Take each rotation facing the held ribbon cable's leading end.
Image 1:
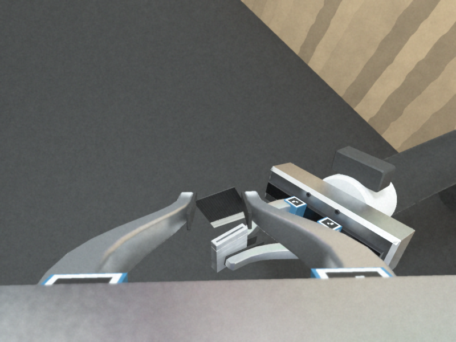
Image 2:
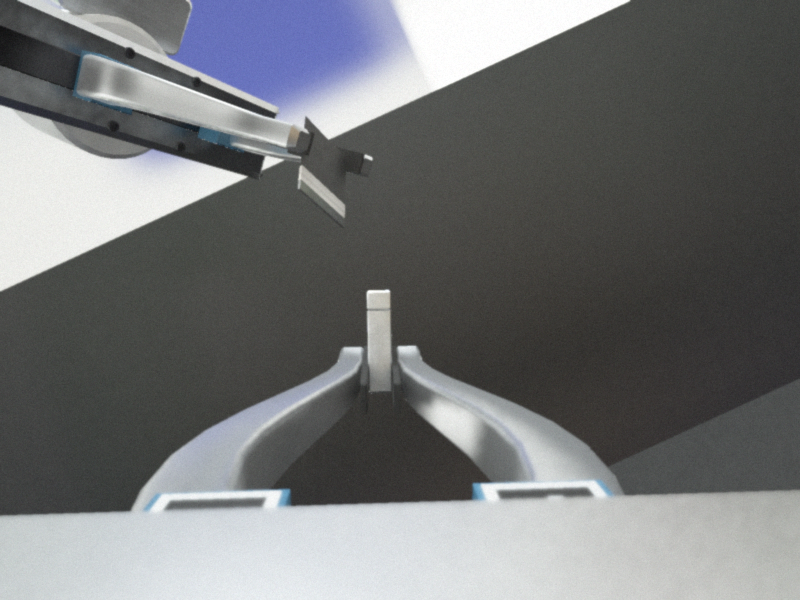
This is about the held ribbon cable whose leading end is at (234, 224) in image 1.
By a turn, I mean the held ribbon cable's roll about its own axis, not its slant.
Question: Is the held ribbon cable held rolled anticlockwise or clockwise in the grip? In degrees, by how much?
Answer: 7 degrees clockwise
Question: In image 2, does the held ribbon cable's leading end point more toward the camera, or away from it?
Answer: Toward
